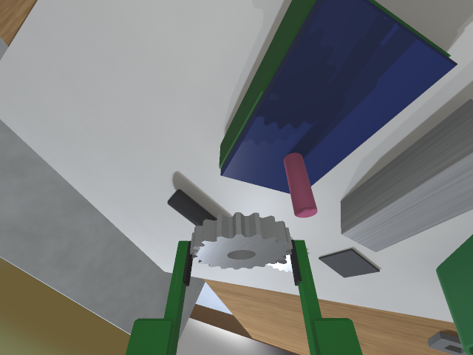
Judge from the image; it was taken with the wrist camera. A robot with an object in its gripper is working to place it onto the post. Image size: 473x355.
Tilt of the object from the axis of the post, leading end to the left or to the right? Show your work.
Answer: Leading end at (240, 235)
10 mm back along its center line: (241, 254)
If it were straight, that would be at (240, 254)
The difference has a component of 0.5 px to the right
At about 1.9 px/mm, that's 0.5 / 1.9 = 0.3 mm
Its rear end leans asin(0.3 / 10) = 2° that way, so its leading end points to the left
=> left
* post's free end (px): (305, 212)
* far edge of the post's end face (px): (305, 217)
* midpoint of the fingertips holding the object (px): (241, 243)
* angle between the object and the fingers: 3 degrees
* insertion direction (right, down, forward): [0.00, -0.78, 0.63]
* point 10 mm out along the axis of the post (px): (310, 229)
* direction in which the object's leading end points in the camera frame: [-0.03, -0.78, 0.63]
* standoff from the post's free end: 9.1 mm
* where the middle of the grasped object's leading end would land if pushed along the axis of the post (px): (240, 220)
